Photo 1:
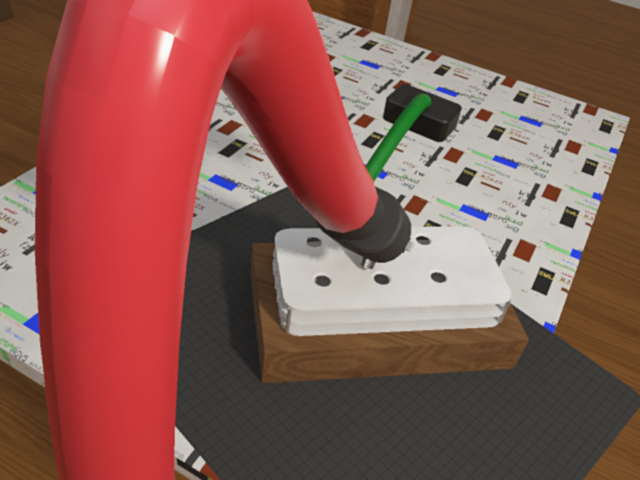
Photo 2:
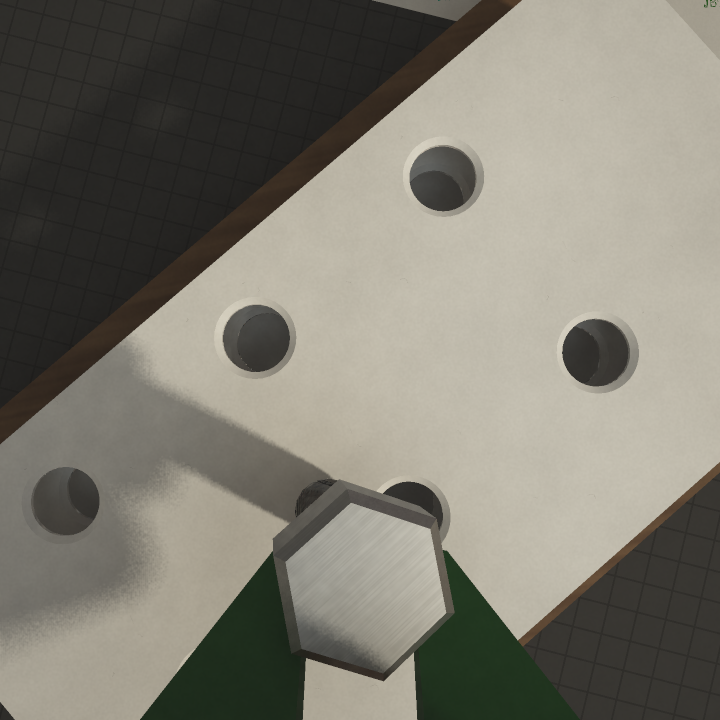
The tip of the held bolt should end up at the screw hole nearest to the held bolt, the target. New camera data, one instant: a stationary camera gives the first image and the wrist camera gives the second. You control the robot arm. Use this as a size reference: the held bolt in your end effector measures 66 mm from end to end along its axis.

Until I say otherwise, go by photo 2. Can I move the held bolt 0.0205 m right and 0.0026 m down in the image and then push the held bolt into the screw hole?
No. Tilt the held bolt's tail end 7.9° left, pivoting on its tip. Then make that move, and slide it straight in.
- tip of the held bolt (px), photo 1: (366, 265)
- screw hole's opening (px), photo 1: (381, 277)
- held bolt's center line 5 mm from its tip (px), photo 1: (368, 261)
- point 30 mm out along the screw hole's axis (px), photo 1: (386, 257)
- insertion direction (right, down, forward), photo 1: [-0.12, 0.75, 0.66]
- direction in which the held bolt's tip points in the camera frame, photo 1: [-0.24, 0.69, 0.68]
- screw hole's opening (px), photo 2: (409, 517)
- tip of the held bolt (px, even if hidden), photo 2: (327, 510)
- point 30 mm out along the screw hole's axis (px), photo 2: (419, 546)
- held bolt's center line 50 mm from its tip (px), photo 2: (353, 560)
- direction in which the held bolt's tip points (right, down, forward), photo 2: [-0.14, 0.06, 0.99]
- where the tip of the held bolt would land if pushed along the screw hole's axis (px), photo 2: (328, 506)
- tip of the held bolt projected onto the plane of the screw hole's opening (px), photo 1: (366, 268)
